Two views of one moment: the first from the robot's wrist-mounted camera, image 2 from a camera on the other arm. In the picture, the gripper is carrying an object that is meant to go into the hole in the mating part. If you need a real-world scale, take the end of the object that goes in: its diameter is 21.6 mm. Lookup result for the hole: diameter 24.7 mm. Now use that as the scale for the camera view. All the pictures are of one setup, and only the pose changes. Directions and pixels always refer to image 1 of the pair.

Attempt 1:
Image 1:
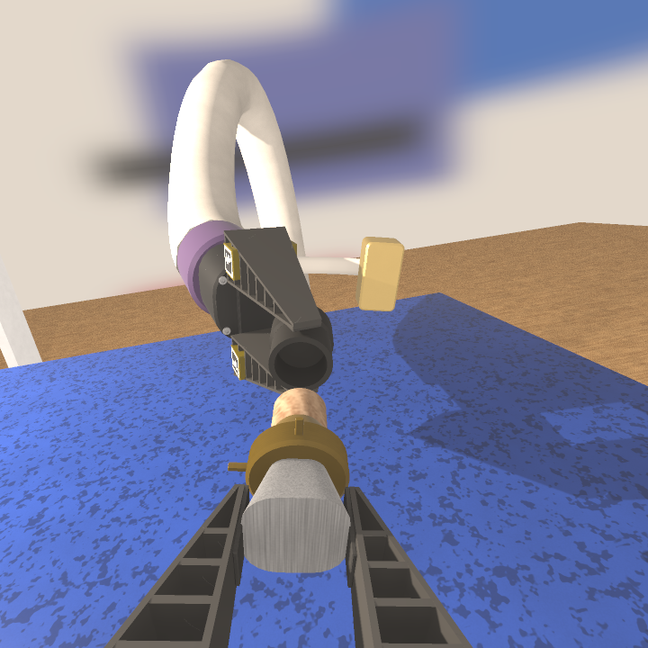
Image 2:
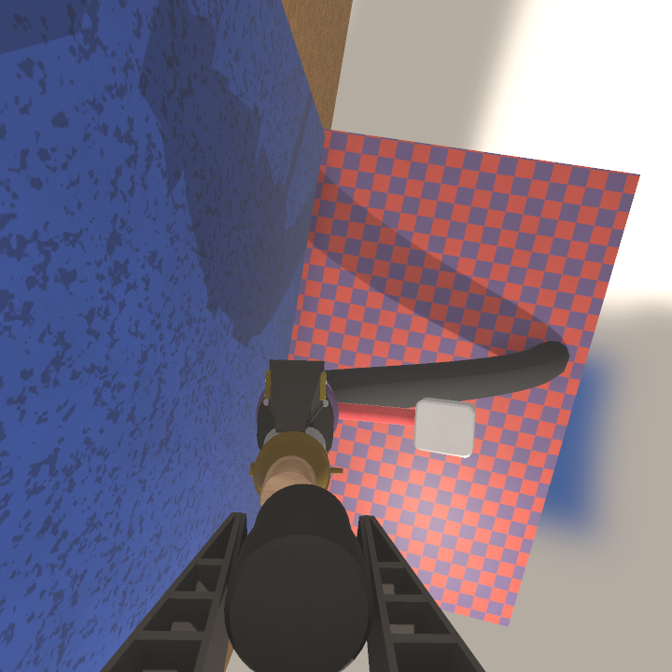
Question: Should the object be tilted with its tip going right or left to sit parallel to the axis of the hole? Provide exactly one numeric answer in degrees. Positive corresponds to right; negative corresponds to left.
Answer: 0
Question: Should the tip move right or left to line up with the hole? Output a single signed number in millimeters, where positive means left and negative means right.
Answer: 0.3
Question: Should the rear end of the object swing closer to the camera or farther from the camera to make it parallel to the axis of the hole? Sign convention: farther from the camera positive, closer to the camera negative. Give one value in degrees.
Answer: 0
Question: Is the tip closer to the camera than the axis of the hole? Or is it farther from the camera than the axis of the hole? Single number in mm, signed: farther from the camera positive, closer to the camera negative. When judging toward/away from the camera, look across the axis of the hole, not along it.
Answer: 5.6

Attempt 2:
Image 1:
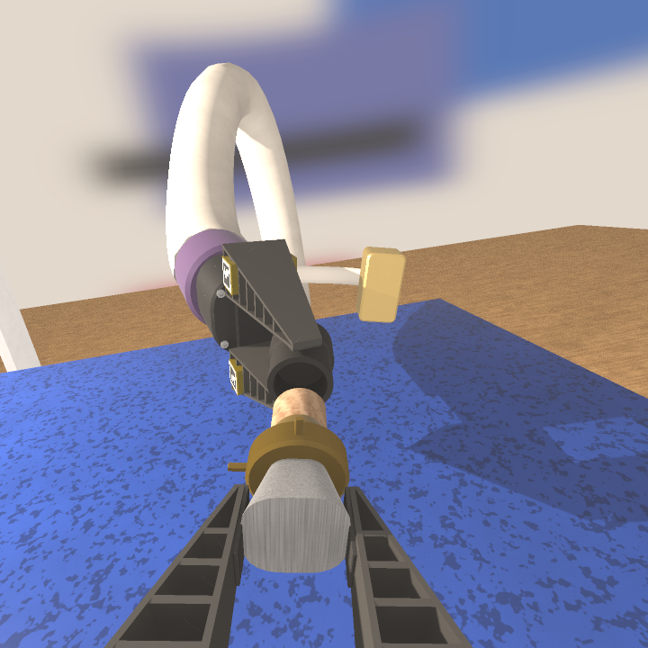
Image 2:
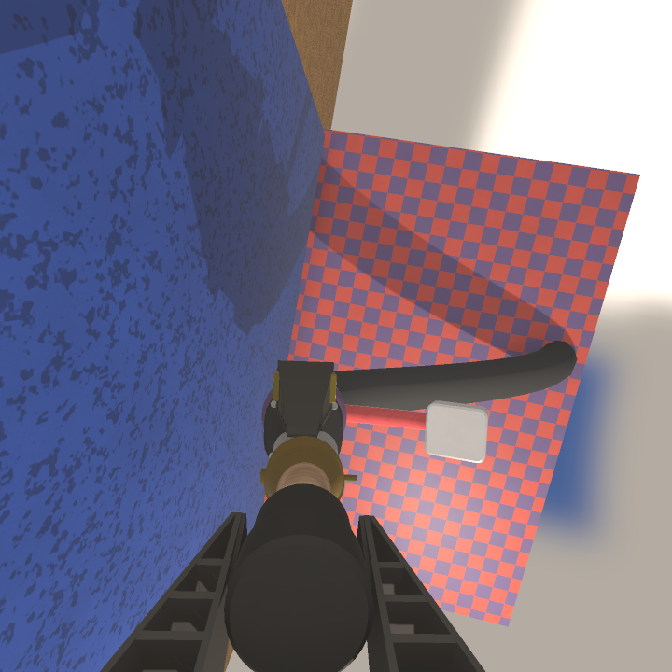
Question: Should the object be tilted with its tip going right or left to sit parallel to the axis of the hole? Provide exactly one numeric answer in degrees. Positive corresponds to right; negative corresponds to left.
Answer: 0
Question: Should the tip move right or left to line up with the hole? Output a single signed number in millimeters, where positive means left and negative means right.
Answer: 0.0
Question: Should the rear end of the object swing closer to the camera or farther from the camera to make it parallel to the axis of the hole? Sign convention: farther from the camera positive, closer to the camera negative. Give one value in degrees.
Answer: 0
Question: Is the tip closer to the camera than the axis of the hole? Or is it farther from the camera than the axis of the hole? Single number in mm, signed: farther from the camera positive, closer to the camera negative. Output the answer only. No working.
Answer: 0.0
